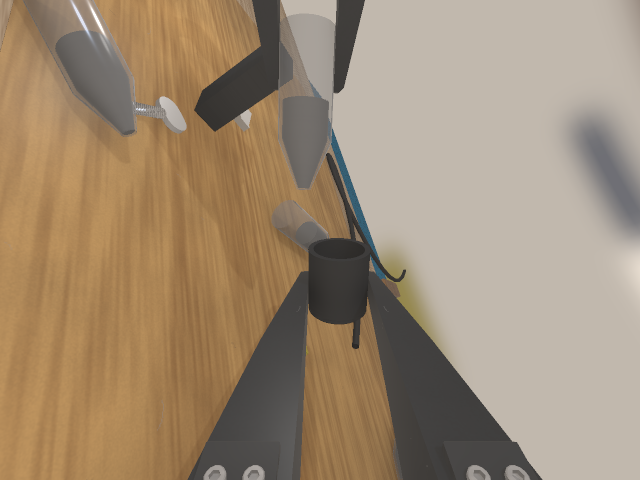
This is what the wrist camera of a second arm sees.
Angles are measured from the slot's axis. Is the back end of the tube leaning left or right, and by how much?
Right, 2°
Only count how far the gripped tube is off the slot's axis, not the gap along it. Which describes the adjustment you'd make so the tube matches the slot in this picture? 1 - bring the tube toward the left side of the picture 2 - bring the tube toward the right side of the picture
2
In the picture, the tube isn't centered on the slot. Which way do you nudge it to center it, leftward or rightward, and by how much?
Rightward, 17.6 mm
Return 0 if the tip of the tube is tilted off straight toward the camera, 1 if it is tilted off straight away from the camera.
0
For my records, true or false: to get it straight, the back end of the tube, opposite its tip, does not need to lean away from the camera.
True
